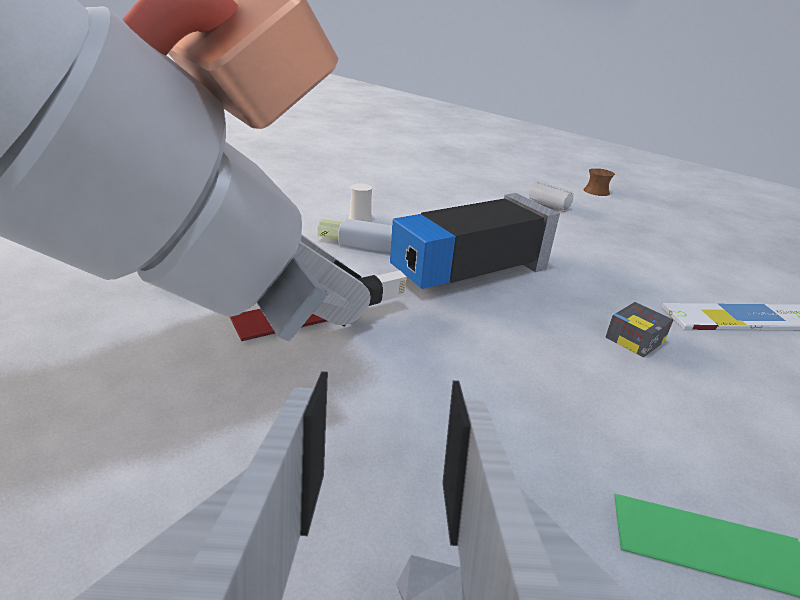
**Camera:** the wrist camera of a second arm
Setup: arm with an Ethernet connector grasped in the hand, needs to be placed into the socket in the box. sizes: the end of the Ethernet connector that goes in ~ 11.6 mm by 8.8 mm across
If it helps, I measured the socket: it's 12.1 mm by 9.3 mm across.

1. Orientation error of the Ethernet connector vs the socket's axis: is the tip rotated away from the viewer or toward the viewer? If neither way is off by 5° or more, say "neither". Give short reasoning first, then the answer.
If it were straight, the Ethernet connector would be seen about 61° from end-on
It's seen about 61° from end-on
Its back end leans 61 - 61 = 0°
=> neither
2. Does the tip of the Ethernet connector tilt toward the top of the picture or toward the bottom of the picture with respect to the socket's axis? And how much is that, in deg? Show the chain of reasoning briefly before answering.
Tip at [402, 282]
10 mm back along its center line: [385, 286]
If it were straight, that would be at [385, 286]
The difference has a component of 0.0 px toward the bottom of the picture
At about 1.97 px/mm, that's 0.0 / 1.97 = 0.0 mm
Its back end leans asin(0.0 / 10) = 0° that way
=> 0°
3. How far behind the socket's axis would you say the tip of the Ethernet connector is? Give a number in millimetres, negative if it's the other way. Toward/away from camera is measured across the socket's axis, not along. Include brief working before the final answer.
Tip at [402, 282], socket at [412, 259]
Gap along the axis ≈ 12.2 mm
Pushed straight in, it lands at [421, 278]
Its miss has a component of 5.3 px toward the viewer
Scale that way ≈ 0.98 px/mm
Offset = 5.3 / 0.98 = 5.4 mm
=> -5.4
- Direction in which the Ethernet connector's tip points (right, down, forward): [0.85, -0.22, 0.48]
